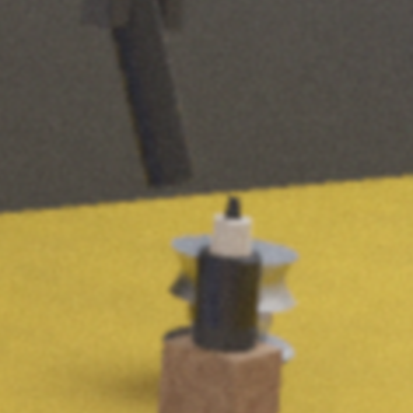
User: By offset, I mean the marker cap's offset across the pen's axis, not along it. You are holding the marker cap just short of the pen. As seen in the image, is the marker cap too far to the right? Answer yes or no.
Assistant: No
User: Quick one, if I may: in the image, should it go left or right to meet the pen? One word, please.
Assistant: right
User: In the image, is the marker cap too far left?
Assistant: Yes
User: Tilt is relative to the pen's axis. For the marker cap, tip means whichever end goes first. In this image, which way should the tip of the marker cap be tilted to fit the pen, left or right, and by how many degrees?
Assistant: Left, 17 degrees
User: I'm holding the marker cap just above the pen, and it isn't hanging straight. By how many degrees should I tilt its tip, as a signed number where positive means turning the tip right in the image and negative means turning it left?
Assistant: -17°
